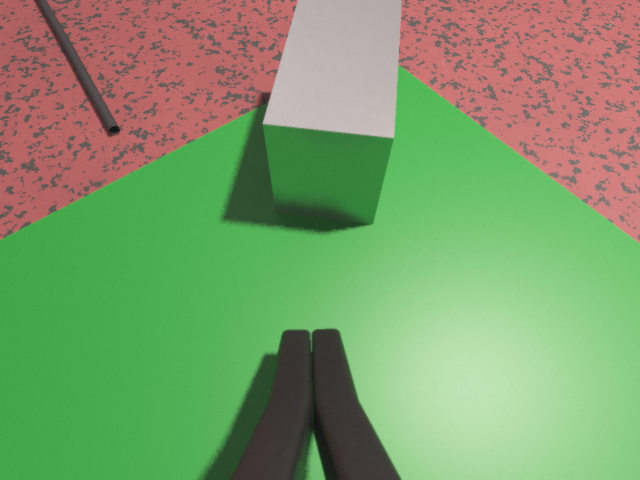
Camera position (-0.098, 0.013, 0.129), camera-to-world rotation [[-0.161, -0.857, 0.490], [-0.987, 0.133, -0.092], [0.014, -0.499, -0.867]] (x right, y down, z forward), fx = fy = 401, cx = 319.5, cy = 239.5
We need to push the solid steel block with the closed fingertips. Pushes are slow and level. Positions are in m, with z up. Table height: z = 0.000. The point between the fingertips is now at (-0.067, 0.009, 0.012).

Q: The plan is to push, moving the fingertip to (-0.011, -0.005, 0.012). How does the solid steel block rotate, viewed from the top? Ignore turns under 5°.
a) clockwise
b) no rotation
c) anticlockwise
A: b

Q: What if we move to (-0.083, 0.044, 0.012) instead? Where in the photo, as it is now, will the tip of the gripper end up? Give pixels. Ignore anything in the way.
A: (190, 427)
